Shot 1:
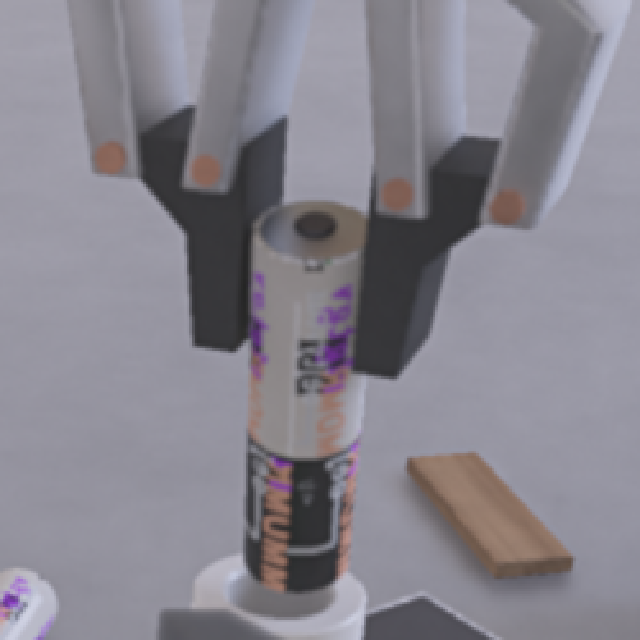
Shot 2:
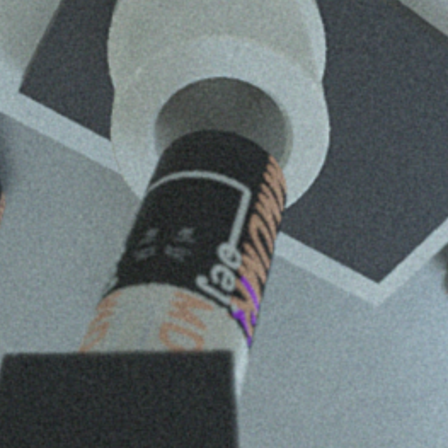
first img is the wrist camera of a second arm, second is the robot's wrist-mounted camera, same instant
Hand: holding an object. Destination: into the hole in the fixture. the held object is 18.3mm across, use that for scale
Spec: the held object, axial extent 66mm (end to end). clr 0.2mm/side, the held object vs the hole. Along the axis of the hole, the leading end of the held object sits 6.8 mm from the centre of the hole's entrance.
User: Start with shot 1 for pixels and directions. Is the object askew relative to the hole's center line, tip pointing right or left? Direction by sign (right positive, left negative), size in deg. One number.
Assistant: 1
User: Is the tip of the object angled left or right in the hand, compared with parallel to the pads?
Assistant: left
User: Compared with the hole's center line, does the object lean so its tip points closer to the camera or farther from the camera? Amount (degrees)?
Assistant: farther, 13 deg
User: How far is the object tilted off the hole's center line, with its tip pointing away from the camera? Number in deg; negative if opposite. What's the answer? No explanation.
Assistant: 13
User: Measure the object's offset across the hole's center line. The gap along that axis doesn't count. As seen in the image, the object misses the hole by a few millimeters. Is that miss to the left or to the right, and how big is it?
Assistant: To the right, 2.4 mm
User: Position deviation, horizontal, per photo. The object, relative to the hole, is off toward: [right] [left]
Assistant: Right
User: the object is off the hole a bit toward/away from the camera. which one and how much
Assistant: toward, 0.7 mm
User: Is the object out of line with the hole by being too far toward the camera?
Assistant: Yes
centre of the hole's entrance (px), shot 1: (279, 590)
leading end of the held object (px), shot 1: (295, 559)
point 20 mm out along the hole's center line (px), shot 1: (287, 488)
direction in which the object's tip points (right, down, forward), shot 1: [0.06, 0.71, 0.70]
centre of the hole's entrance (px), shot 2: (220, 142)
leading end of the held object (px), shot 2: (221, 186)
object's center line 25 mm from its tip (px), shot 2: (178, 316)
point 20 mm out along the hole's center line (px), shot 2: (223, 232)
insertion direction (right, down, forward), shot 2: [-0.03, -0.74, 0.68]
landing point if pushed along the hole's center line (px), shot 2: (220, 158)
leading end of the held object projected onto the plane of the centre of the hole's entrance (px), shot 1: (292, 593)
